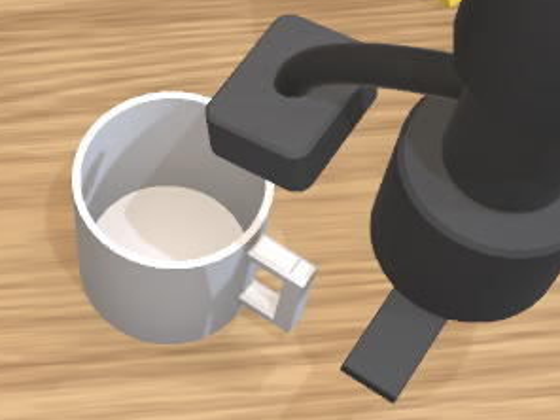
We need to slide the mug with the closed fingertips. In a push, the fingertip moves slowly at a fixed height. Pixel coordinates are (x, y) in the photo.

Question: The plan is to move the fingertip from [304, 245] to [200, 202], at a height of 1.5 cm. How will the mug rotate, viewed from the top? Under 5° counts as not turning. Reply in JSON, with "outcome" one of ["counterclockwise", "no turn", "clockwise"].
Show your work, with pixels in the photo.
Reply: In the photo, it goes mostly left.
The center of mass is at [179, 235]. Projected to the push's height, it's at [178, 254].
The push's line passes above the center of mass.
Pushing left, above the center of mass, turns it counterclockwise.
Answer: {"outcome": "counterclockwise"}
